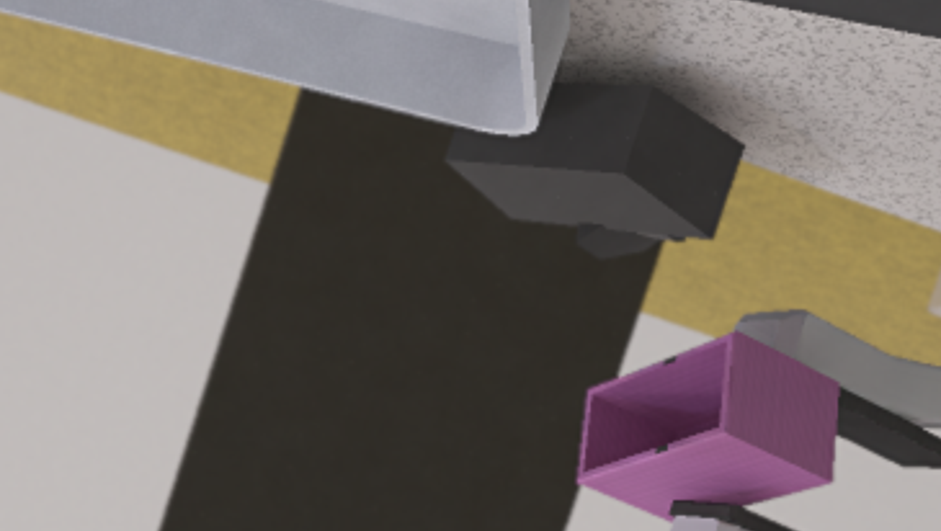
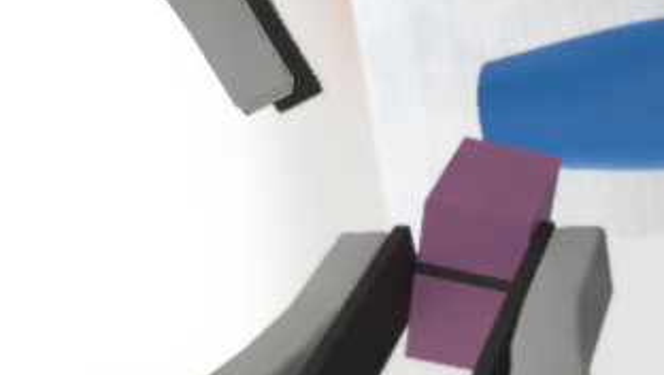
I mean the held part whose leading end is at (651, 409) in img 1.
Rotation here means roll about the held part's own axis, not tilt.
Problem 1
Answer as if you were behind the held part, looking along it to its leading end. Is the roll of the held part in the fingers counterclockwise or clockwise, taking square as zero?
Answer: clockwise

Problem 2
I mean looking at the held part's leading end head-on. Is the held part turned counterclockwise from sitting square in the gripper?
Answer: yes
